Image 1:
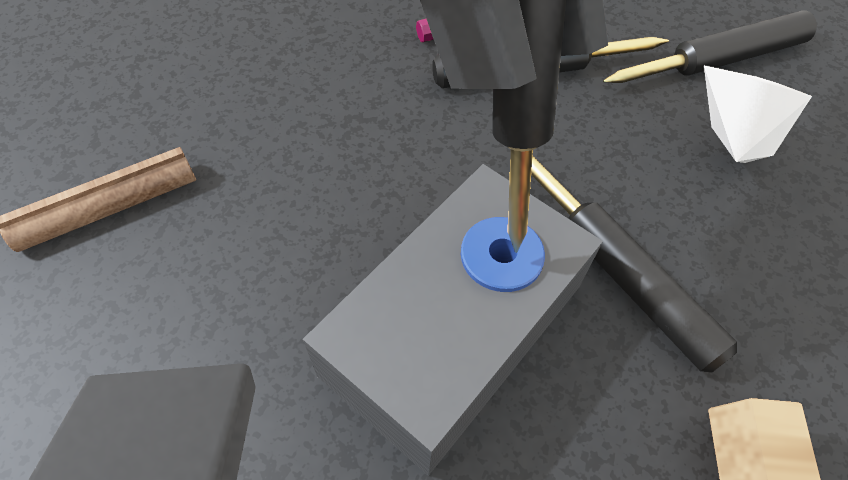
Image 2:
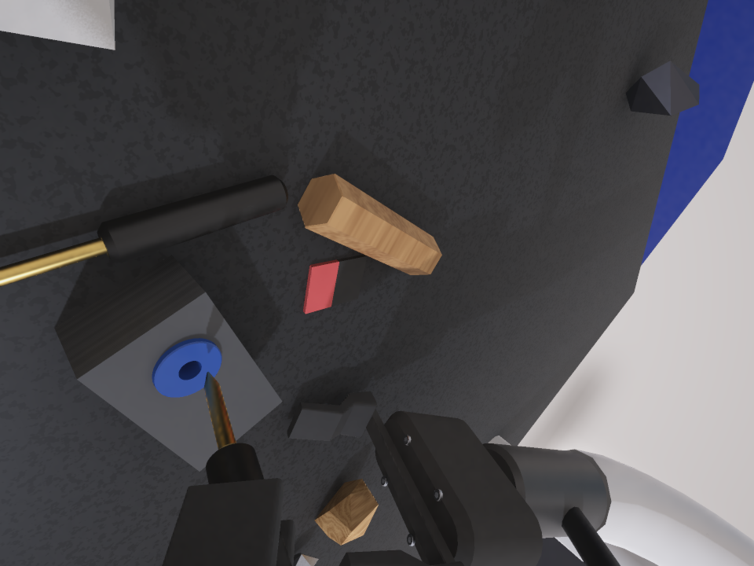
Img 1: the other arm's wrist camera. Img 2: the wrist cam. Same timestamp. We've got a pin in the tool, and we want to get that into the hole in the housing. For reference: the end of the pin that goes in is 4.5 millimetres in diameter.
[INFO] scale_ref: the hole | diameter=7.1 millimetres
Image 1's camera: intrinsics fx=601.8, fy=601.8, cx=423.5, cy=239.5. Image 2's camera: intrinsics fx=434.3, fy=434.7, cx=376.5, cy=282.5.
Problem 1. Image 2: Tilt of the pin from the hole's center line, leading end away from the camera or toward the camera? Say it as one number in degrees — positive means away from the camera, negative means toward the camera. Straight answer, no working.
7
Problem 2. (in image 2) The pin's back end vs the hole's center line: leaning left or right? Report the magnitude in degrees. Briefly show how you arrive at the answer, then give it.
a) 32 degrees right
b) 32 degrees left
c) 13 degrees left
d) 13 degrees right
Leading end at [208, 372]
30 mm back along its center line: [227, 448]
If it were straight, that would be at [257, 438]
The difference has a component of 29.3 px left
At about 4.22 px/mm, that's 29.3 / 4.22 = 6.9 mm
Its back end leans asin(6.9 / 30) = 13° that way, so its leading end points right
=> c
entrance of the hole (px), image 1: [503, 250]
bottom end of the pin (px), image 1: [516, 251]
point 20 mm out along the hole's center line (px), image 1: [515, 203]
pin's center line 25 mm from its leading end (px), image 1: [520, 167]
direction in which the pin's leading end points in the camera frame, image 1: [0.07, 0.72, 0.69]
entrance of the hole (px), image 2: [190, 370]
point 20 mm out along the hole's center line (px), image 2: [219, 411]
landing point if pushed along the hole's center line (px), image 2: [201, 364]
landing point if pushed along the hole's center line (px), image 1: [513, 261]
